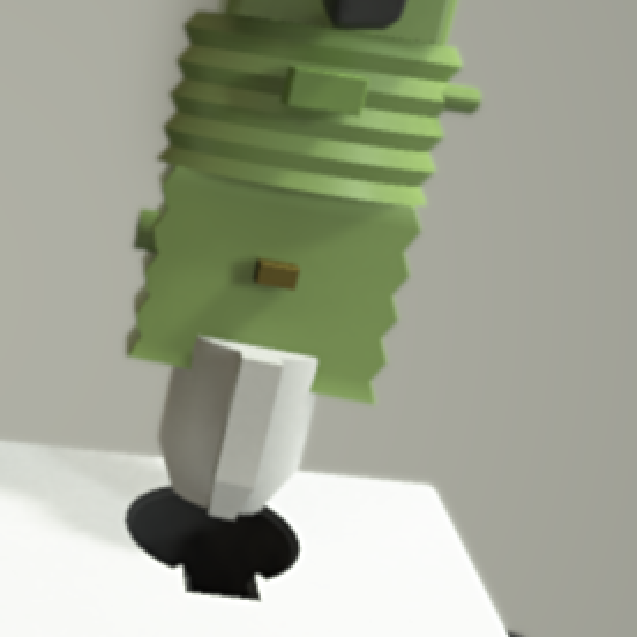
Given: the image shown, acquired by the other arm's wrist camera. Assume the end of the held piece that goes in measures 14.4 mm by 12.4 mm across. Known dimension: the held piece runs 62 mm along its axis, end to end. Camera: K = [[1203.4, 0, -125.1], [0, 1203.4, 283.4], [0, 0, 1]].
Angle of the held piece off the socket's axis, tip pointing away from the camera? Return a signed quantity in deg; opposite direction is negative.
-10.7
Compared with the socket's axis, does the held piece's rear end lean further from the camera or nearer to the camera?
further
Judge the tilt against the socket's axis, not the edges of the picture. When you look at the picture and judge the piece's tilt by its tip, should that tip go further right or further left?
The tip should go further right.
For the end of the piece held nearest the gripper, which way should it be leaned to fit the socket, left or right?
left
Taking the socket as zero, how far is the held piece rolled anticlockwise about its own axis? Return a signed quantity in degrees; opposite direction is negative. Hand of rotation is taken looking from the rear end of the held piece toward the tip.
-3.5
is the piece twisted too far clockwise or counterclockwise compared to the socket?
clockwise
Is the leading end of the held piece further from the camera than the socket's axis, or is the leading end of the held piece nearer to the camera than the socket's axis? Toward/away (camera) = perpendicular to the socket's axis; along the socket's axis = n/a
further
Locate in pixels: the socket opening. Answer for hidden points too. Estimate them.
(211, 530)
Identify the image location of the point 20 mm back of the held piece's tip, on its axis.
(265, 281)
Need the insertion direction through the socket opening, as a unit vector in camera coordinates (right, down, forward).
[-0.03, 0.92, 0.39]
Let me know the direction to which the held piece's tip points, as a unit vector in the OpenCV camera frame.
[-0.14, 0.96, 0.24]
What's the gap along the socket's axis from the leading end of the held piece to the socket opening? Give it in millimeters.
2.9 mm
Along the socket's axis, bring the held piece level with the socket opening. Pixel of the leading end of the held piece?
(212, 520)
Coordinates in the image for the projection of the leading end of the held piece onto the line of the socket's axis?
(216, 503)
